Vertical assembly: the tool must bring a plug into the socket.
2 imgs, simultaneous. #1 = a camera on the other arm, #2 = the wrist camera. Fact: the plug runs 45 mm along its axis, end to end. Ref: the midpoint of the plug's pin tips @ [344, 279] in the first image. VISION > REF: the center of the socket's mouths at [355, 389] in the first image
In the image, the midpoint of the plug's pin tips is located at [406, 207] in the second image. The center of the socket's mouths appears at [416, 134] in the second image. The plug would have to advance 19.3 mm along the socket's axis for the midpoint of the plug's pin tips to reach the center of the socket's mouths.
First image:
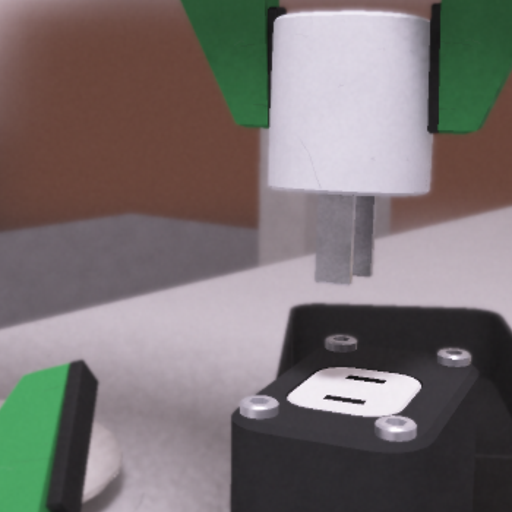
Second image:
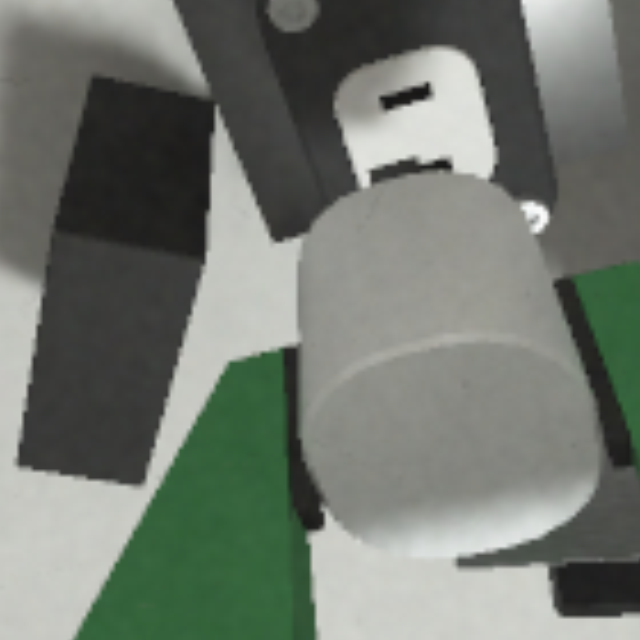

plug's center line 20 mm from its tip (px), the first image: [349, 167]
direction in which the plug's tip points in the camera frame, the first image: [-0.04, 0.99, 0.11]
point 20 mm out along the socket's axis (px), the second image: [435, 215]
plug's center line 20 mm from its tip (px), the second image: [423, 299]
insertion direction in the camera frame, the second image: [0.02, -0.62, 0.78]
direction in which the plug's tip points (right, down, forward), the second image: [0.04, -0.57, 0.82]
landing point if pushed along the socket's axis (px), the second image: [391, 130]
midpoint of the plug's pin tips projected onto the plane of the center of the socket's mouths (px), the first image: [341, 383]
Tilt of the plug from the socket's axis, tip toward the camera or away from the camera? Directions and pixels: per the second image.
away
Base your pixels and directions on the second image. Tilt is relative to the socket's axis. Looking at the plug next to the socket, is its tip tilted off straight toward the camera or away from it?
Its tip is tilted off away from the camera.
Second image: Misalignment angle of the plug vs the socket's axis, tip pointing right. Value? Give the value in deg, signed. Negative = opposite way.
0
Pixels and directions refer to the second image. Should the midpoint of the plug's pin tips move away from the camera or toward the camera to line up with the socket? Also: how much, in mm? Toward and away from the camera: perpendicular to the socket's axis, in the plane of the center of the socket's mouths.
2 mm away
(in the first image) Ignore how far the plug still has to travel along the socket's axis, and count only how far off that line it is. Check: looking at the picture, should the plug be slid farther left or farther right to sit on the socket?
Farther right
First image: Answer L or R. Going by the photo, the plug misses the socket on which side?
L
